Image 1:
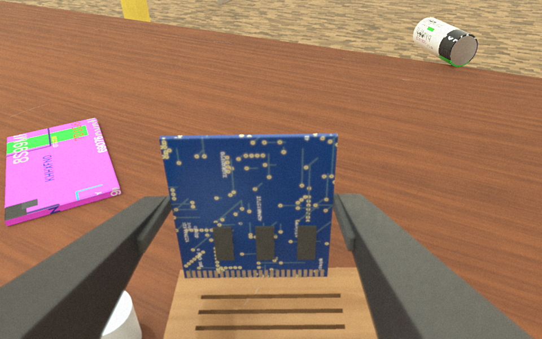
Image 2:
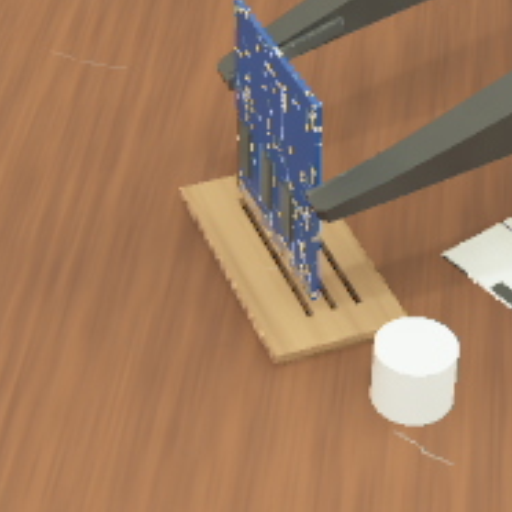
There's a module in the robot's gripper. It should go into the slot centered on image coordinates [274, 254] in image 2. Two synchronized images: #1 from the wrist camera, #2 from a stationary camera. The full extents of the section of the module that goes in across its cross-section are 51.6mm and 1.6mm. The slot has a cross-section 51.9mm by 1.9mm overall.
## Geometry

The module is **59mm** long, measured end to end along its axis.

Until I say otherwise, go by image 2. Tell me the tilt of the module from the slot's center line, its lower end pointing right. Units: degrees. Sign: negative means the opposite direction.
0
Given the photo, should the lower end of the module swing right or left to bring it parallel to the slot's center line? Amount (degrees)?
0°
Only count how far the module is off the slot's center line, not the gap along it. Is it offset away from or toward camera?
Toward
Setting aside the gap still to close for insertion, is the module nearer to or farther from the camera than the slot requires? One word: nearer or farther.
nearer
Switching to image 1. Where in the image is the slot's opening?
(270, 296)
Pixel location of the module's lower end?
(255, 276)
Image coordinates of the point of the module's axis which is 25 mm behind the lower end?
(253, 223)
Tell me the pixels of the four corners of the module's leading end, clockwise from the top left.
(187, 275), (325, 273), (325, 277), (186, 278)
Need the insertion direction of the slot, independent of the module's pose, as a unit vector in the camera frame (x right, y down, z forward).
[0.04, 0.83, 0.56]
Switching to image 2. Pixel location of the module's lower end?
(275, 240)
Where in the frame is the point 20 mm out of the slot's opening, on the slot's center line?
(274, 195)
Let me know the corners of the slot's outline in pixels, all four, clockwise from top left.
(237, 199), (243, 197), (314, 314), (307, 315)
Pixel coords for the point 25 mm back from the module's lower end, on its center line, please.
(275, 163)
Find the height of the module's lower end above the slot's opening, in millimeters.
9
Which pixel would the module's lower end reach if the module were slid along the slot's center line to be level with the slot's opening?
(275, 267)
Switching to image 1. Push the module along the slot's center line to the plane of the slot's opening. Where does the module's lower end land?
(257, 293)
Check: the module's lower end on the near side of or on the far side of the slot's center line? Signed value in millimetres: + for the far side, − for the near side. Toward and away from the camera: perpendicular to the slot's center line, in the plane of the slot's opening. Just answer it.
2
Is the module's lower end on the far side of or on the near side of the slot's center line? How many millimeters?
2 mm to the far side
